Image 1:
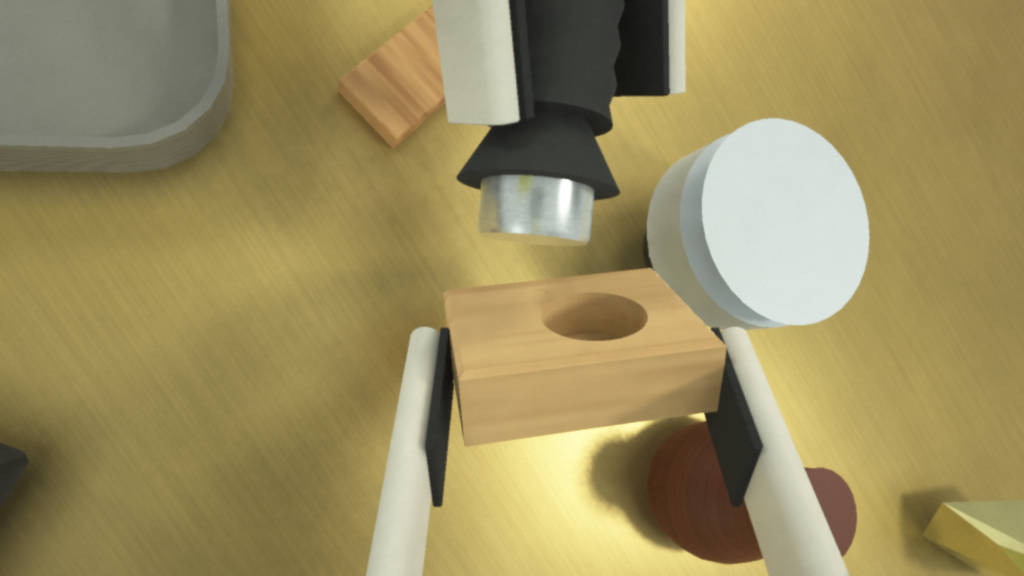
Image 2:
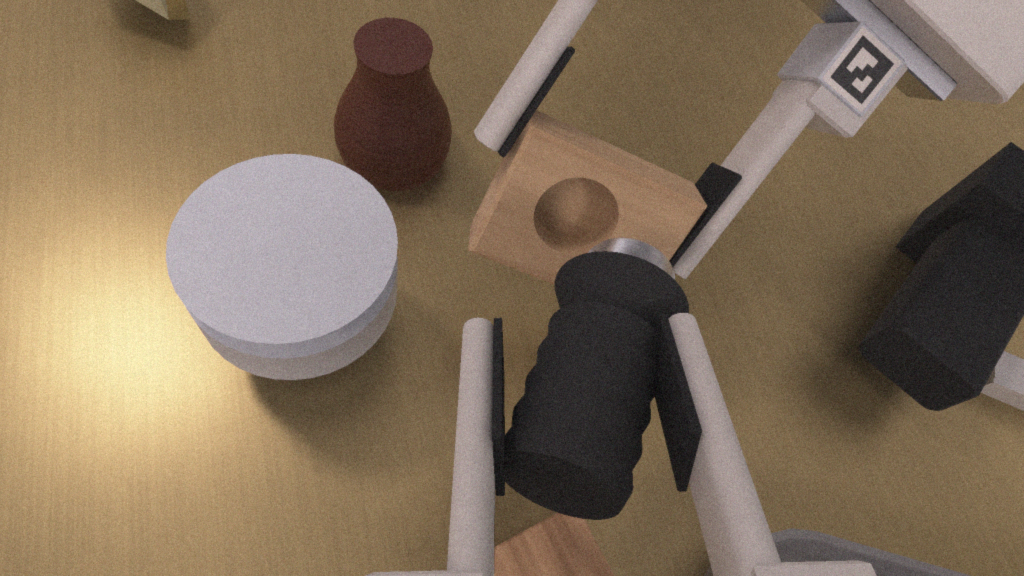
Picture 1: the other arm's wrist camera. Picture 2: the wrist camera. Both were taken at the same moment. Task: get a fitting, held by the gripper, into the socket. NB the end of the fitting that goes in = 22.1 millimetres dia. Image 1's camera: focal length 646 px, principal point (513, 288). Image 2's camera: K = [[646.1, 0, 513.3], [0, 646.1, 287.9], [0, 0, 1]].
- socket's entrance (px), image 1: (593, 314)
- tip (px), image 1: (532, 239)
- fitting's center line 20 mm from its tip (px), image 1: (542, 137)
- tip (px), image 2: (629, 269)
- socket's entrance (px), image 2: (576, 217)
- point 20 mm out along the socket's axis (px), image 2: (584, 255)
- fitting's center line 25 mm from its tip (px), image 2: (603, 349)
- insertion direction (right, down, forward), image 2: [-0.01, -0.55, 0.84]
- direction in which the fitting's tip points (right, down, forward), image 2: [0.34, -0.72, 0.60]
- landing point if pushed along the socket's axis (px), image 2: (618, 233)
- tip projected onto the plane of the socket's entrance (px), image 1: (535, 322)

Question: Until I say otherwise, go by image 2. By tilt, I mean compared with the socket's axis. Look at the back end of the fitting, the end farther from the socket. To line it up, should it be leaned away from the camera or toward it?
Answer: Toward it

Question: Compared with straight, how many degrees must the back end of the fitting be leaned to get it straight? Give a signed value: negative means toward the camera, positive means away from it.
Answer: -10°

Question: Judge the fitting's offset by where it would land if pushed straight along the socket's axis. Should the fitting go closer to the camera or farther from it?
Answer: Closer

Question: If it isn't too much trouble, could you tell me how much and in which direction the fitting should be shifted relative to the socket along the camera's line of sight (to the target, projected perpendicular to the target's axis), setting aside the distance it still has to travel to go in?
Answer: 8.1 mm toward the camera

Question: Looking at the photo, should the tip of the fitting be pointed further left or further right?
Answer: It should be pointed further left.

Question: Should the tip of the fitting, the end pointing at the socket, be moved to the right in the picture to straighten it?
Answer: No

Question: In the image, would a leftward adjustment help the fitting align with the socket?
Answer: Yes

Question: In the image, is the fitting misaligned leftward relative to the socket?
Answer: No
